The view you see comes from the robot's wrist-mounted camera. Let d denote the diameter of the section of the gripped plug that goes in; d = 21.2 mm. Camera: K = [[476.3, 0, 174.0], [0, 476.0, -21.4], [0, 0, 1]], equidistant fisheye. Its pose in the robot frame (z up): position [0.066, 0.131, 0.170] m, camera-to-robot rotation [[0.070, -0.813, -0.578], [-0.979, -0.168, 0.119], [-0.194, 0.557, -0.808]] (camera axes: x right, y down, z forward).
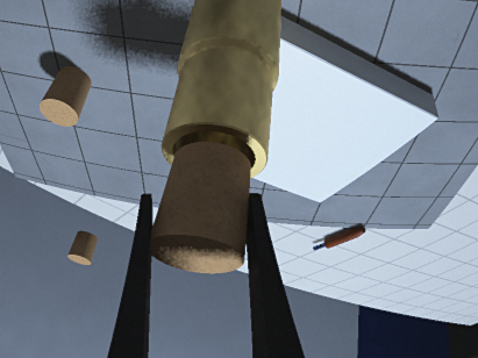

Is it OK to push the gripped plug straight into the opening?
Yes. It's lined up and straight, so push it straight in.
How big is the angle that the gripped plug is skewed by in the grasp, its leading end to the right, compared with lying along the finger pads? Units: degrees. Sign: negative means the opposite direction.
+11
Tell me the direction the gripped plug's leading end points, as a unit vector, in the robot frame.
[0.00, 0.00, -1.00]
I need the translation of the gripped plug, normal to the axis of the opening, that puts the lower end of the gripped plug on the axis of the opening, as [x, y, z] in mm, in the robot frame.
[0.0, 0.0, 0.0]
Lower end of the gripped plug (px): (212, 164)
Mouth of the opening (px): (213, 156)
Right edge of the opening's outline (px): (255, 162)
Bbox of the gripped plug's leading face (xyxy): [174, 141, 250, 184]
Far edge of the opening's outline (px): (210, 177)
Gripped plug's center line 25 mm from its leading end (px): (196, 251)
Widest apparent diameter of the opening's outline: 83 px
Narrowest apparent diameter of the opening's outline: 46 px
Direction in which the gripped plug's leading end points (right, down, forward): [0.19, -0.56, 0.81]
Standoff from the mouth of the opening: 2.6 mm
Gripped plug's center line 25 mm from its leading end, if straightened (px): (195, 251)
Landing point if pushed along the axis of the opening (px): (213, 156)
